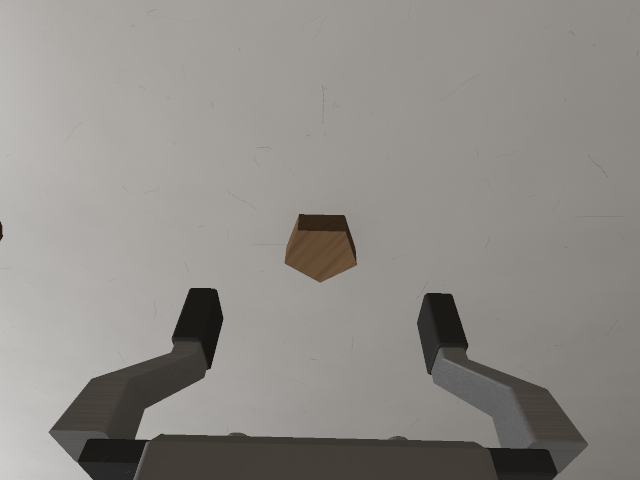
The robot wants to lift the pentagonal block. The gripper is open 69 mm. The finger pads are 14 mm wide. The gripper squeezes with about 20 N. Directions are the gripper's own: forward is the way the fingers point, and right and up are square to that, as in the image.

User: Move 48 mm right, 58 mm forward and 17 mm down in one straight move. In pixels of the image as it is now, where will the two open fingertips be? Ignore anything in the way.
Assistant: [348, 237] and [491, 240]

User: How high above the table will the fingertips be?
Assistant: 2 mm

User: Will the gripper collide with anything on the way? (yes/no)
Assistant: yes

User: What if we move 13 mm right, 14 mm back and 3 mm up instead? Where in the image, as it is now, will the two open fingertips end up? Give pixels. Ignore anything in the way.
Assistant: [250, 334] and [470, 339]

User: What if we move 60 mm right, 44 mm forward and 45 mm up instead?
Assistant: [395, 129] and [589, 133]
